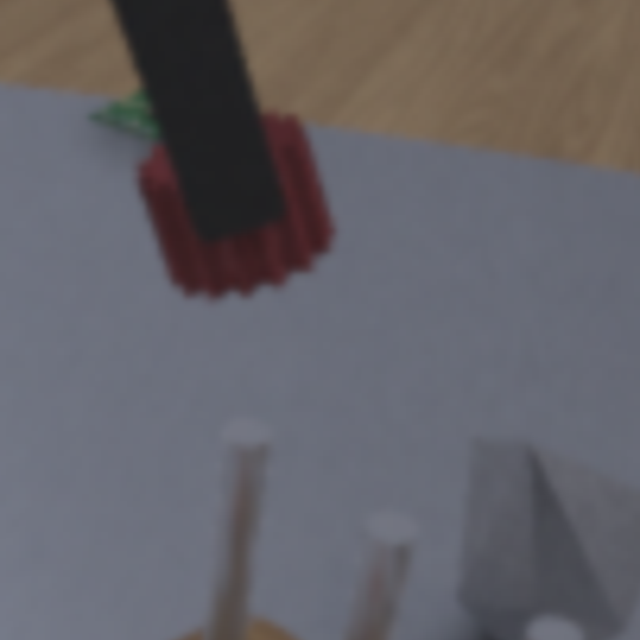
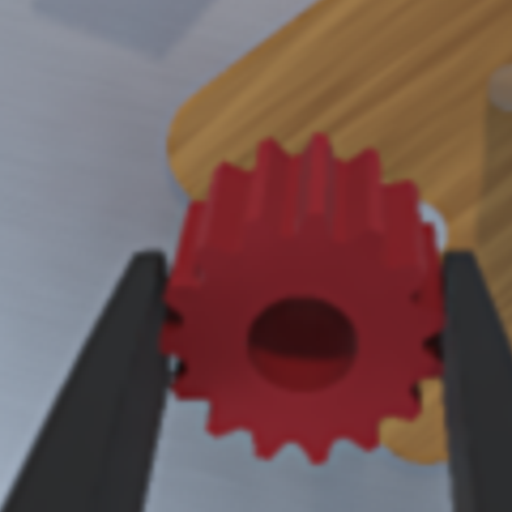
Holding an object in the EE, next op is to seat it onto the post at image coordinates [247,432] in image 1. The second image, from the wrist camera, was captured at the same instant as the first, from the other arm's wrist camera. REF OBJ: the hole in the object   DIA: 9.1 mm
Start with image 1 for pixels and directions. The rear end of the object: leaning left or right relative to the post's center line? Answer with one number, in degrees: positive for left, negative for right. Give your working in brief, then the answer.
Leading end at (253, 256)
10 mm back along its center line: (232, 191)
If it were straight, that would be at (259, 190)
The difference has a component of 26.6 px left
At about 7.46 px/mm, that's 26.6 / 7.46 = 3.6 mm
Its rear end leans asin(3.6 / 10) = 21° that way, so its leading end points right
=> 21
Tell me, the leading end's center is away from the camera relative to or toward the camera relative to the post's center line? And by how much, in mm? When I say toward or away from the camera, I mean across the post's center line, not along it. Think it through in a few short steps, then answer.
Leading end at (253, 256), post at (247, 432)
Gap along the axis ≈ 20.7 mm
Pushed straight on, it lands at (240, 383)
Its miss has a component of 47.3 px away from the camera
Scale that way ≈ 3.92 px/mm
Offset = 47.3 / 3.92 = 12.1 mm
=> Away, 12.1 mm
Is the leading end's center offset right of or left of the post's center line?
Left
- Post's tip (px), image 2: (414, 234)
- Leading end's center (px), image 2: (308, 252)
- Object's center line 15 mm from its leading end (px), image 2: (302, 335)
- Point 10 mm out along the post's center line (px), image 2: (426, 243)
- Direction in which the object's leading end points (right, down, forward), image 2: [0.00, -0.50, 0.86]
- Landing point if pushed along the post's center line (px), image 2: (299, 231)
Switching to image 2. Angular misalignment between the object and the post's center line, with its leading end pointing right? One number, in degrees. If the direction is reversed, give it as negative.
4
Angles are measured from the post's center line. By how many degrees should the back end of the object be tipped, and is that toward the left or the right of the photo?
4°, toward the right.
